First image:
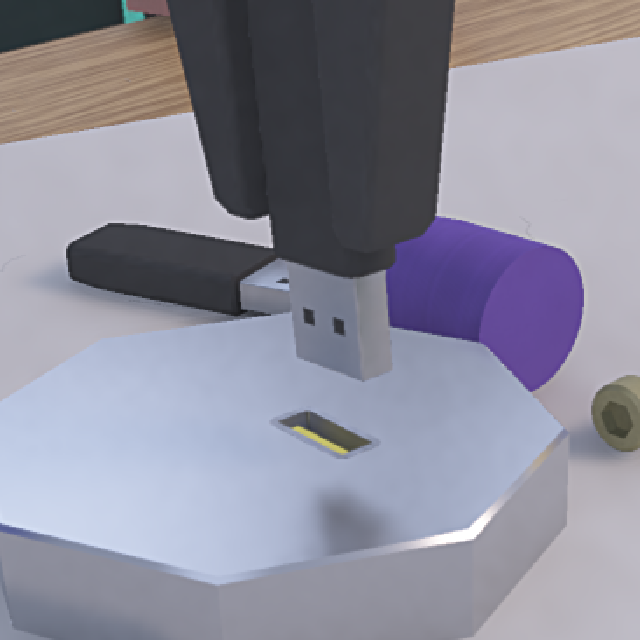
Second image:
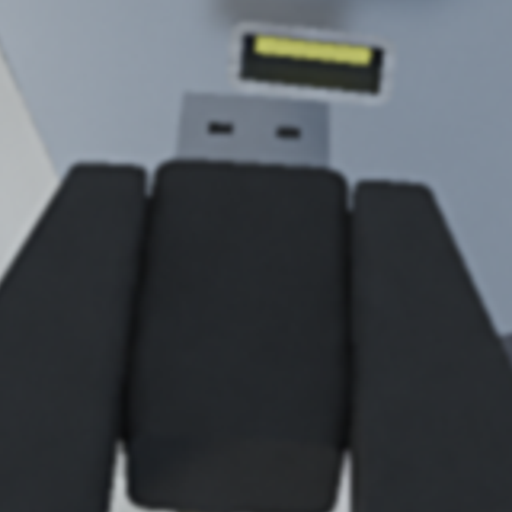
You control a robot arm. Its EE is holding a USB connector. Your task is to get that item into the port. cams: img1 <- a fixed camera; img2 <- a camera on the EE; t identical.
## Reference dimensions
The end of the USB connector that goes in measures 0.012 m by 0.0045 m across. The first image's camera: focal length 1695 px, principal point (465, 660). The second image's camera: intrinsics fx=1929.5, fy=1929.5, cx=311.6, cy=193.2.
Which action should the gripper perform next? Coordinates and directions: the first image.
Swing the USB connector's rear end 2° right and 3° toward the camera, pivoting on its tip. Move the USB connector 3 mm left and 3 mm away from the camera. Then push it straight in.
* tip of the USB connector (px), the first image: (344, 364)
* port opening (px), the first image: (324, 432)
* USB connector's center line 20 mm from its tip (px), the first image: (327, 187)
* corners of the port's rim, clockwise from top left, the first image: (276, 421), (307, 410), (373, 442), (342, 455)
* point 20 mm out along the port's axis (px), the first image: (315, 268)
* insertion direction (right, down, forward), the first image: [0.00, 0.83, 0.55]
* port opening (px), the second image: (311, 64)
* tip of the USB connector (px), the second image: (255, 118)
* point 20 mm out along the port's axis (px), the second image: (291, 187)
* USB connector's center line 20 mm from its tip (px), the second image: (246, 258)
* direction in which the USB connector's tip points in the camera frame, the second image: [0.01, -0.54, 0.84]
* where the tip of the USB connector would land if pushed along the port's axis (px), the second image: (266, 62)
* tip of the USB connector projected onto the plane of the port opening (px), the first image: (347, 441)
